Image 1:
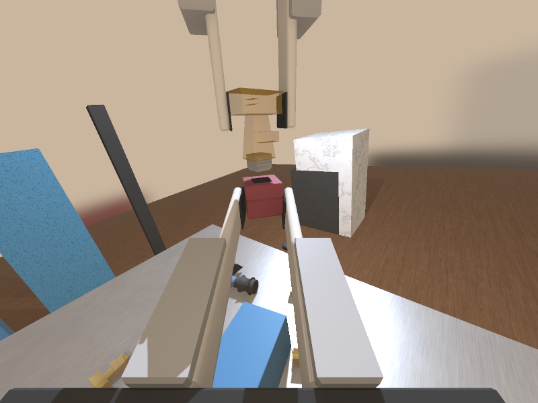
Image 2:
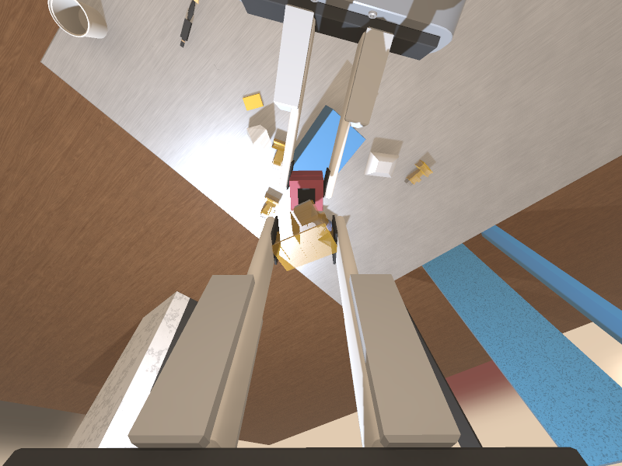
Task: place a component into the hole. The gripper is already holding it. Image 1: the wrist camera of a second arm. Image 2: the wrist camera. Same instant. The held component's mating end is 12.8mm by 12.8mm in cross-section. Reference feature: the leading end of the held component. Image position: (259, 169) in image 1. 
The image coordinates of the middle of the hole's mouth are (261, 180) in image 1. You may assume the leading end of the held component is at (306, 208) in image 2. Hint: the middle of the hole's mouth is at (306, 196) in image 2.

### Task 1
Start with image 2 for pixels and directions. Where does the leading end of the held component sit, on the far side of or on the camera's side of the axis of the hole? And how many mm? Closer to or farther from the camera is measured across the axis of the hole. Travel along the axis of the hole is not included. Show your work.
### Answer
Image 2: tip at (306, 208), hole at (306, 196)
Image 1: tip at (259, 169), hole at (261, 180)
Let g be the gap along the axis, d the offset away from image 2's camera, and s the offset to the right in image 2
s ≈ 0.0 mm
In image 2 it looks 8.9 mm out along the axis: 0.41 g + 0.91 d = 8.9
In image 1 it looks 7.5 mm out along the axis: 0.96 g + 0.27 d - 0.03 s = 7.5
Solving: g = 5.8 mm, d = 7.2 mm
Final answer: far side, 7.2 mm
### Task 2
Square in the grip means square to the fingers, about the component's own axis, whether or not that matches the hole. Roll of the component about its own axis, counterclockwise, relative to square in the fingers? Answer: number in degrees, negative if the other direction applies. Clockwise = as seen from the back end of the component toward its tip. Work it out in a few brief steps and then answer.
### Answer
Across its tip, its midline runs from (299, 211) to (312, 205)
Square in the fingers, that would run from (299, 208) to (313, 208)
So it's rolled about 26° counterclockwise
Final answer: +26
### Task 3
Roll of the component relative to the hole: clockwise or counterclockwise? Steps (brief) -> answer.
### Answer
Across its tip, its midline runs from (299, 211) to (312, 205)
Matched to the hole, that would run from (299, 208) to (313, 208)
So it's rolled about 26° counterclockwise
Final answer: counterclockwise
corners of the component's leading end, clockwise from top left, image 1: (249, 169), (261, 167), (269, 169), (257, 172)
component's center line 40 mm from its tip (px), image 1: (256, 108)
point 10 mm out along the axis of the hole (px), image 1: (260, 165)
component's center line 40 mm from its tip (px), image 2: (304, 239)
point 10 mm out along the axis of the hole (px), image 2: (306, 202)
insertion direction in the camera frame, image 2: [0.00, -0.56, 0.83]
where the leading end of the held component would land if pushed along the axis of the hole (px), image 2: (306, 205)
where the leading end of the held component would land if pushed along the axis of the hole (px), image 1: (260, 177)
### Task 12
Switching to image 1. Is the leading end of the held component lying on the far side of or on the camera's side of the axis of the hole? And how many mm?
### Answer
far side, 7.2 mm
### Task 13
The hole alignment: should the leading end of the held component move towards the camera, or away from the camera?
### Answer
towards
